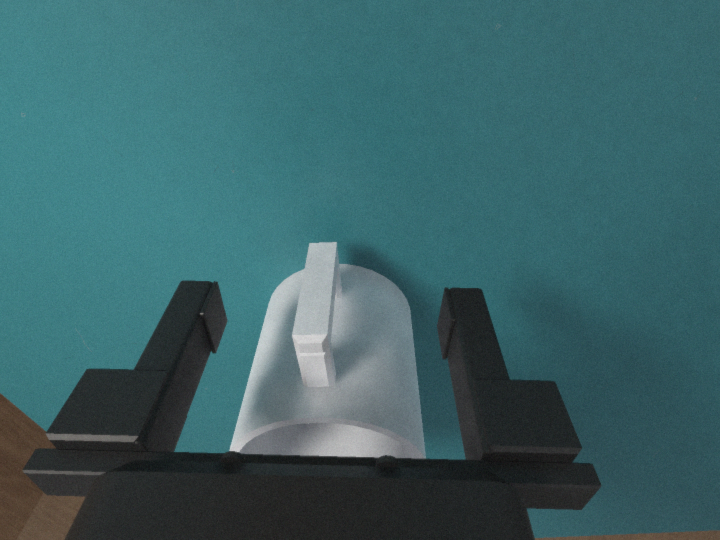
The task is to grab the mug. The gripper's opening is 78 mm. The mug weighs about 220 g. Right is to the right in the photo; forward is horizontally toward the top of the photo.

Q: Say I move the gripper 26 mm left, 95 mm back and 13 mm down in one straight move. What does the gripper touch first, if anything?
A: The mug

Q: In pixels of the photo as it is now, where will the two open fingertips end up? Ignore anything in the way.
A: (218, 416) and (366, 420)

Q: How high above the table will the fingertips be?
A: 48 mm
